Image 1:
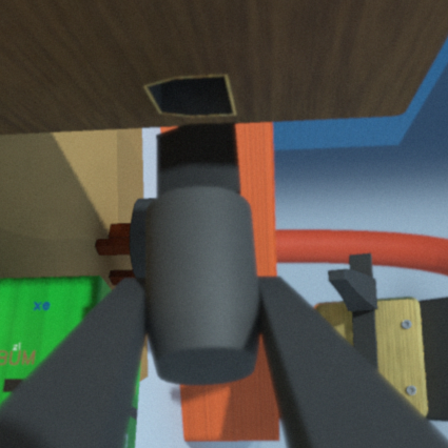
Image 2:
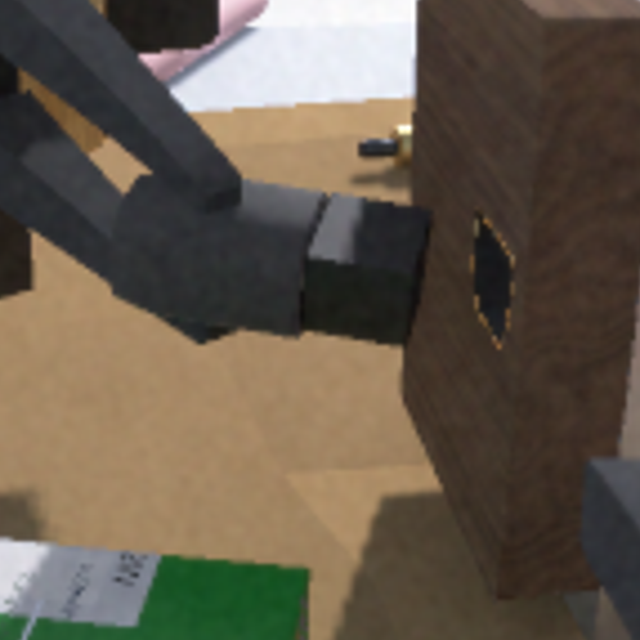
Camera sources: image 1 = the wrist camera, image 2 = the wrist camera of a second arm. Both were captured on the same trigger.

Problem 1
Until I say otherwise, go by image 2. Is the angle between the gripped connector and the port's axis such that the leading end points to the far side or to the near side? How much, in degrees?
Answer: 17° to the near side

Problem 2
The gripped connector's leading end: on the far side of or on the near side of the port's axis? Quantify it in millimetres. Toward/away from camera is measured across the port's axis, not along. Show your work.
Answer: Image 2: leading end at (419, 283), port at (491, 280)
Image 1: leading end at (196, 154), port at (191, 98)
Let g be the gap along the axis, d the offset away from image 2's camera, and s the offset downward in image 2
s ≈ -0.2 mm
In image 2 it looks 10.6 mm out along the axis: 0.96 g + 0.27 d = 10.6
In image 1 it looks 10.8 mm out along the axis: 0.93 g - 0.31 d + 0.22 s = 10.8
Solving: g = 11.3 mm, d = -1.0 mm
Answer: 1.0 mm to the near side

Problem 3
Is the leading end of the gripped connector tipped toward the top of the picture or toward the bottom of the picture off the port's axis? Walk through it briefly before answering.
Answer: Leading end at (419, 283)
30 mm back along its center line: (221, 250)
If it were straight, that would be at (215, 296)
The difference has a component of 46.8 px toward the top of the picture
At about 6.8 px/mm, that's 46.8 / 6.8 = 6.9 mm
Its tail end leans asin(6.9 / 30) = 13° that way, so its leading end points toward the bottom of the picture
Answer: Down

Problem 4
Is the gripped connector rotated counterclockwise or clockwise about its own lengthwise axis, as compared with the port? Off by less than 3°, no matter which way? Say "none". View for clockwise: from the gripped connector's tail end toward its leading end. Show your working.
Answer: Across its leading end, its midline runs from (413, 324) to (424, 240)
Matched to the port, that would run from (412, 327) to (425, 237)
So it's rolled about 8° clockwise
Answer: Clockwise
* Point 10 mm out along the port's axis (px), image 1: (192, 147)
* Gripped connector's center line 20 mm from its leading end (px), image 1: (200, 241)
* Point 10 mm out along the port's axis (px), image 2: (426, 284)
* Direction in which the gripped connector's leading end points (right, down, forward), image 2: [0.98, 0.18, -0.11]
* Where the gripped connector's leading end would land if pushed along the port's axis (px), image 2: (493, 278)
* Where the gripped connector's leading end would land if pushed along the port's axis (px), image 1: (195, 99)

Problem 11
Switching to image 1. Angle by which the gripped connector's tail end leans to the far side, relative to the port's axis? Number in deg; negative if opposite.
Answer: -22

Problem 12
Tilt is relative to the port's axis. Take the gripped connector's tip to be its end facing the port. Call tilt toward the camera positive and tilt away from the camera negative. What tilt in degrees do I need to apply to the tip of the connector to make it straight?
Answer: +22°
